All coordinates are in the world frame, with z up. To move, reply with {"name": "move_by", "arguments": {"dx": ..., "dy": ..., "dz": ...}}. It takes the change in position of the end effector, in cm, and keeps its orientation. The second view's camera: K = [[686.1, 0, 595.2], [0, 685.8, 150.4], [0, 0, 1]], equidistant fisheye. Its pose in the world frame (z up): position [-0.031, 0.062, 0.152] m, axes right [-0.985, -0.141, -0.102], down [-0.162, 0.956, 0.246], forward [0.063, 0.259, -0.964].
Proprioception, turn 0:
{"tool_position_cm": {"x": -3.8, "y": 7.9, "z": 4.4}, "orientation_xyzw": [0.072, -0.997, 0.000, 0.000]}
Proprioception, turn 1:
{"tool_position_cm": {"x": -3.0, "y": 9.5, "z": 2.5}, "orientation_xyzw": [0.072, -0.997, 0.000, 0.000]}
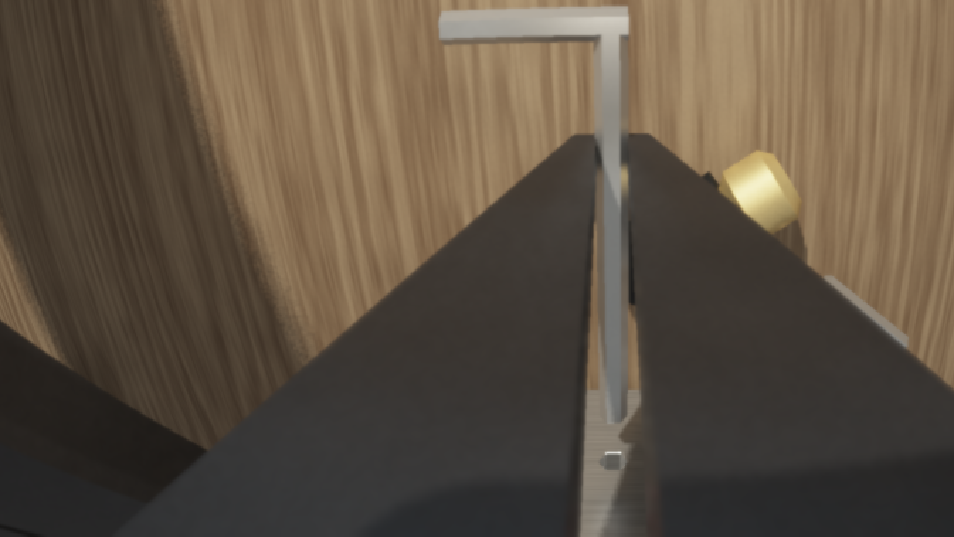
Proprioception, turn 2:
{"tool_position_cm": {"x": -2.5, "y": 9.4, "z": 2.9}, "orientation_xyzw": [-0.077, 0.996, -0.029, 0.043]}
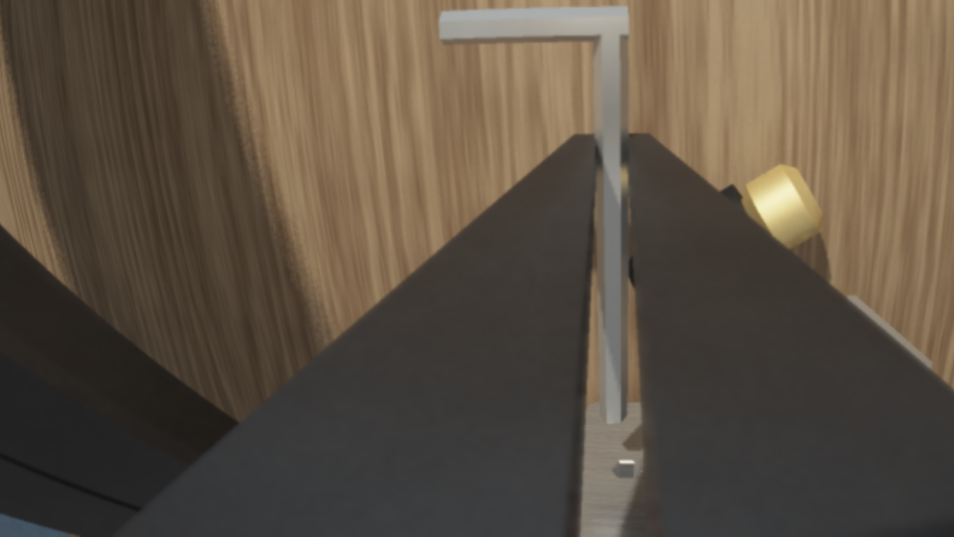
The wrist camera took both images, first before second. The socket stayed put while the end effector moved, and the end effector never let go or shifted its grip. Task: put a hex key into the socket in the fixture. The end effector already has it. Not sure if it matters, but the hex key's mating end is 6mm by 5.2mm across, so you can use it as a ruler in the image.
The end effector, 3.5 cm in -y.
{"name": "move_by", "arguments": {"dx": 0.0, "dy": -3.5, "dz": 0.0}}
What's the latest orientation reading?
[-0.077, 0.996, -0.029, 0.043]
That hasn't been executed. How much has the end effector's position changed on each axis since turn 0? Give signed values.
{"x": 1.3, "y": 1.5, "z": -1.5}
